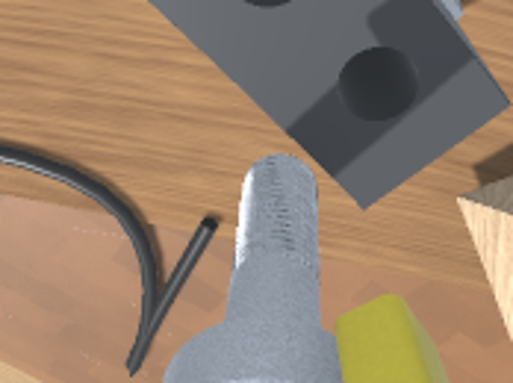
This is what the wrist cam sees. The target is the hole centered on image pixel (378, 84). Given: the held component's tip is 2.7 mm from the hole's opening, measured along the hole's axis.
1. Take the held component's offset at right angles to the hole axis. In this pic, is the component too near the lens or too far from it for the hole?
Too far
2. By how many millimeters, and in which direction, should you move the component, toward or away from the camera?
17.2 mm toward the camera
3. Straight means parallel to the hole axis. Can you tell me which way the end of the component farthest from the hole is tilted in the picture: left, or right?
Left
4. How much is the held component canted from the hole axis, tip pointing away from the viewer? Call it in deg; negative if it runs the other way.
7
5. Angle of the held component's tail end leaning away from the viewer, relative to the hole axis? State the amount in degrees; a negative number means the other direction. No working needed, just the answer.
-7
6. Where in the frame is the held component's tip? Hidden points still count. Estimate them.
x=280, y=185
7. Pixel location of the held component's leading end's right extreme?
x=313, y=179
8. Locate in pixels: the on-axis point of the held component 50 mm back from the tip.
x=272, y=325
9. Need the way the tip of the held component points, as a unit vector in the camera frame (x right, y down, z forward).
[0.09, -0.54, 0.84]
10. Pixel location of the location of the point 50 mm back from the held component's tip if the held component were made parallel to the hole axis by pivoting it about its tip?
x=297, y=350
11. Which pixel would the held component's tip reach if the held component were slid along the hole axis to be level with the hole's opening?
x=279, y=178
